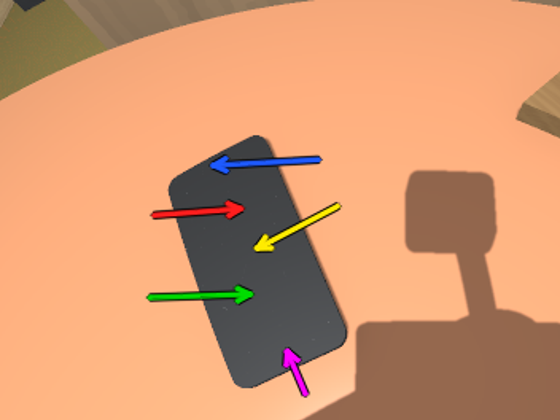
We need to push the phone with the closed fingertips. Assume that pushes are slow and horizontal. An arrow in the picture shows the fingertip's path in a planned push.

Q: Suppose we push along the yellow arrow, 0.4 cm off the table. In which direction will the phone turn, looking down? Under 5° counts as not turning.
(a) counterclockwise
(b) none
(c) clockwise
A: b

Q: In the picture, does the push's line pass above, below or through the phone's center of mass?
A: Through it

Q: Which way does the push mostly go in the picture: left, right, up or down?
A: left

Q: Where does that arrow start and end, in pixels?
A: From (337, 206) to (257, 248)
